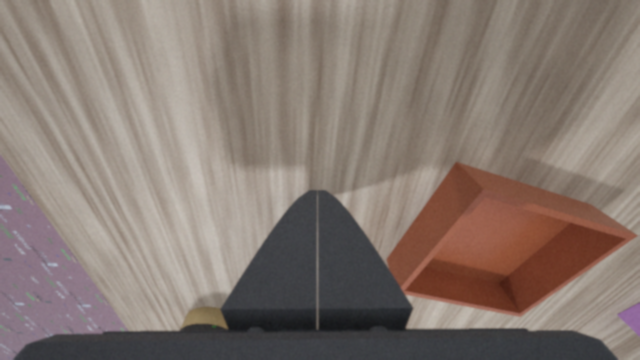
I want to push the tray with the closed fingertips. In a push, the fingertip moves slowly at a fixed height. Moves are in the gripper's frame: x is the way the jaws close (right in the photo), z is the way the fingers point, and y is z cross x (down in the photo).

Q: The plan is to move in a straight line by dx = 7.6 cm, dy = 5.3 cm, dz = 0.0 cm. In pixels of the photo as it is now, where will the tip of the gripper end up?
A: (419, 253)

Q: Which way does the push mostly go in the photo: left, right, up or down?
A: right

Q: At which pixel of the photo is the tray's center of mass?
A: (488, 244)

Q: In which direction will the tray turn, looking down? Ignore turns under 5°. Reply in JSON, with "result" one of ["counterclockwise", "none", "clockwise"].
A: {"result": "counterclockwise"}
